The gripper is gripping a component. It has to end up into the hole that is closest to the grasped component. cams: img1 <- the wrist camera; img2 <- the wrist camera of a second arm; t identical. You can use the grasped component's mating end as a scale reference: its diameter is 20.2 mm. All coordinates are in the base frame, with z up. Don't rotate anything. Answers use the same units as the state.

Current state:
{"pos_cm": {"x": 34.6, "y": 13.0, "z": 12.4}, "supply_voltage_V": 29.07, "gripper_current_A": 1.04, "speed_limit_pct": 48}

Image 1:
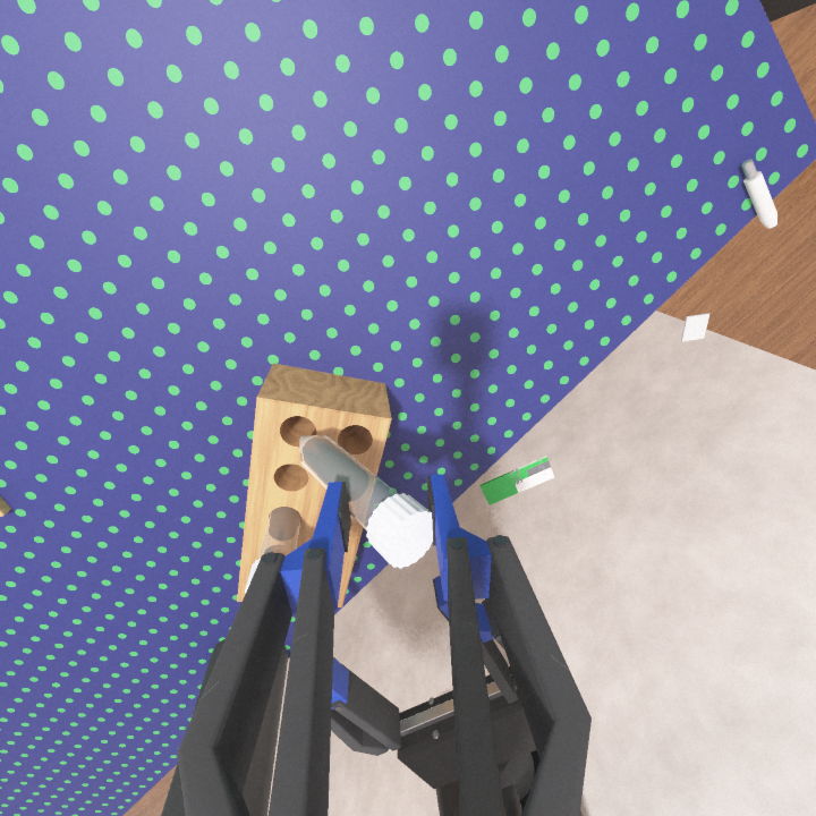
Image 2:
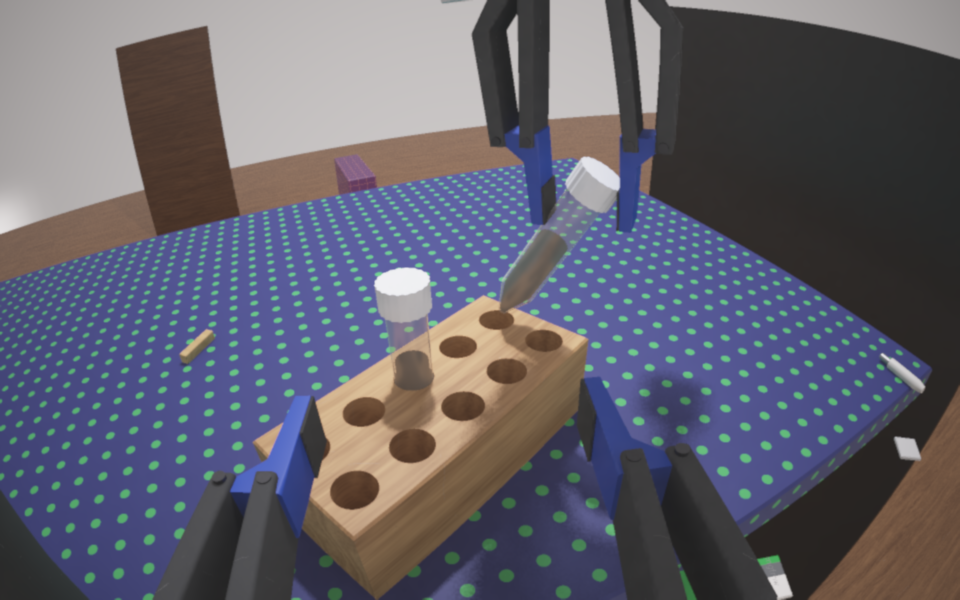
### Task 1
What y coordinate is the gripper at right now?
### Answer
13.0 cm

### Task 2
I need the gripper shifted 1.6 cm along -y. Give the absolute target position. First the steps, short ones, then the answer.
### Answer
Now at {"x": 34.6, "y": 13.0, "z": 12.4}
Move by {"x": 0.0, "y": -1.6, "z": 0.0}
x: 34.6 + 0.0 = 34.6
y: 13.0 - 1.6 = 11.4
z: 12.4 + 0.0 = 12.4
Final answer: {"x": 34.6, "y": 11.4, "z": 12.4}

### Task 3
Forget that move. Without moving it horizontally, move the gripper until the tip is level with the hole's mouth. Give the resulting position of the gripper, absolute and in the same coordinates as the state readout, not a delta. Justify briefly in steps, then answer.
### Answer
Now at {"x": 34.6, "y": 13.0, "z": 12.4}
Move by {"x": 0.0, "y": 0.0, "z": -0.8}
x: 34.6 + 0.0 = 34.6
y: 13.0 + 0.0 = 13.0
z: 12.4 - 0.8 = 11.6
Final answer: {"x": 34.6, "y": 13.0, "z": 11.6}
